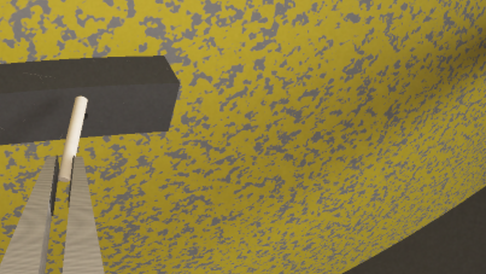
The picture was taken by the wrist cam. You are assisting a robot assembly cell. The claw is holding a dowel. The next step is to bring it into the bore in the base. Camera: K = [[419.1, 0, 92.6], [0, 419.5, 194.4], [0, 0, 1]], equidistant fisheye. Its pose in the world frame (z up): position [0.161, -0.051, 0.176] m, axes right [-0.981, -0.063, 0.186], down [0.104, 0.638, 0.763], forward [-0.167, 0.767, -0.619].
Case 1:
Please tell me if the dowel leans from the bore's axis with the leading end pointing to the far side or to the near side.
near side
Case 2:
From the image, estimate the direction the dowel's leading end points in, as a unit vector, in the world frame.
[-0.32, -0.30, -0.90]
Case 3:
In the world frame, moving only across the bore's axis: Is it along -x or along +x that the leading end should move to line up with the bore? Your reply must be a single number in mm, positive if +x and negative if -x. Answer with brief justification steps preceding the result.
Move right ≈ -2.4 mm, along [-0.97, -0.24, 0.00]
Move to the far side ≈ 18.2 mm, along [-0.24, 0.97, 0.00]
x: -2.4 × -0.97 + 18.2 × -0.24 = -2.0 mm
Answer: -2.0
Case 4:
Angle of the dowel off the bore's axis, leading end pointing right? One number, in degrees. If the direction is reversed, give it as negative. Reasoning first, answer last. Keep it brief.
Leading end at x=81, y=98
30 mm back along its center line: x=68, y=159
If it were straight, that would be at x=94, y=146
The difference has a component of 29.7 px left
At about 2.58 px/mm, that's 29.7 / 2.58 = 11.5 mm
Its tail end leans asin(11.5 / 30) = 23° that way, so its leading end points right
Answer: +23
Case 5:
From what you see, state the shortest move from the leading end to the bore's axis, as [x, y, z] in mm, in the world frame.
[-2.1, 18.3, 0.0]
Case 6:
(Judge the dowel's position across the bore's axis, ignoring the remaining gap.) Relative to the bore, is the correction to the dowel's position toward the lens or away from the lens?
Away from the lens
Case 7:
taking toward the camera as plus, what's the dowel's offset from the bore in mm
+18.2 mm
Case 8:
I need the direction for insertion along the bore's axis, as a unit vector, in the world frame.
[0.00, 0.00, -1.00]
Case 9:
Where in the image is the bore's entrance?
x=80, y=116
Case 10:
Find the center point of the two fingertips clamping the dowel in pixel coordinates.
x=66, y=162
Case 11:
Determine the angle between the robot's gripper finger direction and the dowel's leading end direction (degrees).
22
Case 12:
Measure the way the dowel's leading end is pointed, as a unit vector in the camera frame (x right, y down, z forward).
[0.17, -0.91, 0.38]
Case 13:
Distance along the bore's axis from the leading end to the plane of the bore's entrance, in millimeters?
9.7 mm
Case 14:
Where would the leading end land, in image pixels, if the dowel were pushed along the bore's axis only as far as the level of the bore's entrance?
x=77, y=86
